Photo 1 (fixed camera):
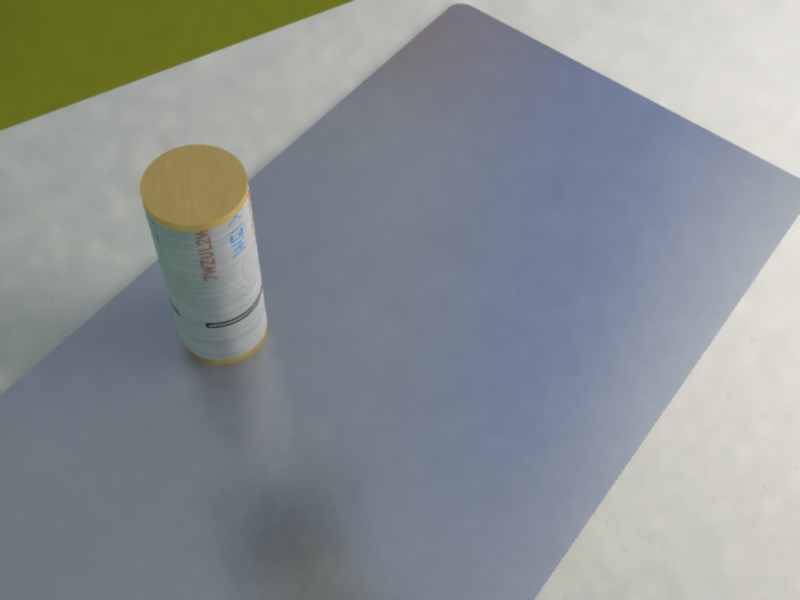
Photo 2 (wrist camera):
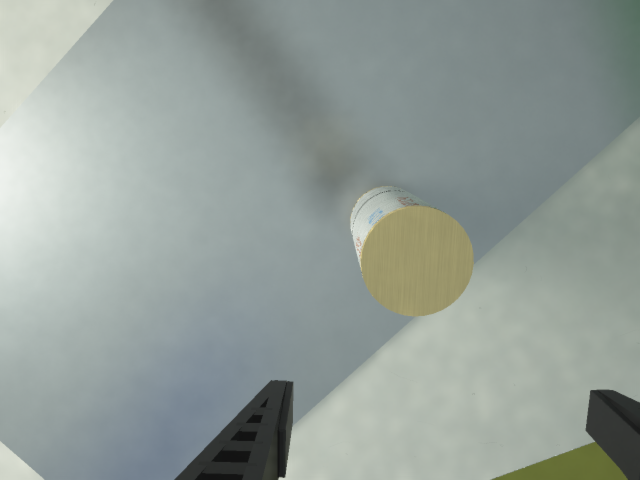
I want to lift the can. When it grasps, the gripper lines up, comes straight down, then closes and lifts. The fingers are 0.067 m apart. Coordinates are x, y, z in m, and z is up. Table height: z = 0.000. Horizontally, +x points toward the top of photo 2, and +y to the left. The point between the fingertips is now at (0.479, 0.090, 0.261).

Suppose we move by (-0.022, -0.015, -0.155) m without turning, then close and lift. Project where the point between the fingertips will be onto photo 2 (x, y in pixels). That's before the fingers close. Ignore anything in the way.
(405, 301)

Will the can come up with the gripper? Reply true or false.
false

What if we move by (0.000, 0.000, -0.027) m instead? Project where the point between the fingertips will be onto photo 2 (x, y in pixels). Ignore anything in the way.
(419, 357)

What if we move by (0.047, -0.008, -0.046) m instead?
(439, 186)

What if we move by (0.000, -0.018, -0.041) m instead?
(470, 340)

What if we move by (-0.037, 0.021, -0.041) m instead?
(342, 449)

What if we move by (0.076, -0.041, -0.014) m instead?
(621, 70)

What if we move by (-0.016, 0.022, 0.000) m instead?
(344, 467)

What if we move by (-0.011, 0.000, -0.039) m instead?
(412, 377)

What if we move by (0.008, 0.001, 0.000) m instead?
(436, 372)
